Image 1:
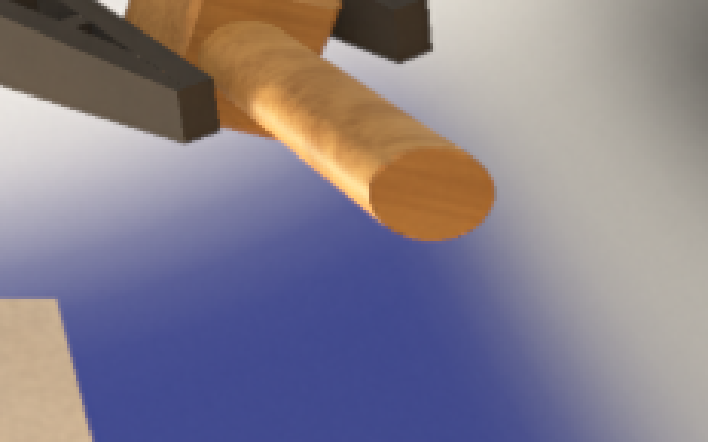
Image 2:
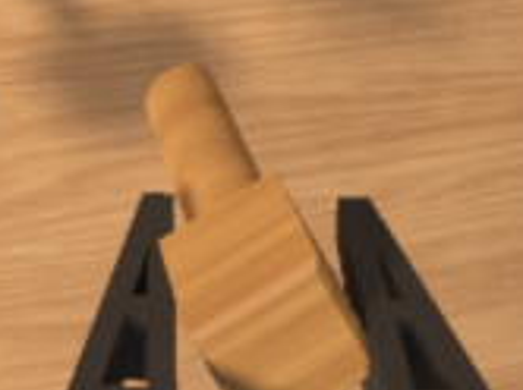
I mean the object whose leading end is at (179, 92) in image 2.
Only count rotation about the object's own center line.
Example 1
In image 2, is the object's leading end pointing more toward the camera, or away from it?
away
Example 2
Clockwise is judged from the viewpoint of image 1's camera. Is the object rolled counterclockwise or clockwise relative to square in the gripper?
clockwise
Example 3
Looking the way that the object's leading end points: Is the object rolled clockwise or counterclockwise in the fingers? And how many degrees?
30 degrees counterclockwise
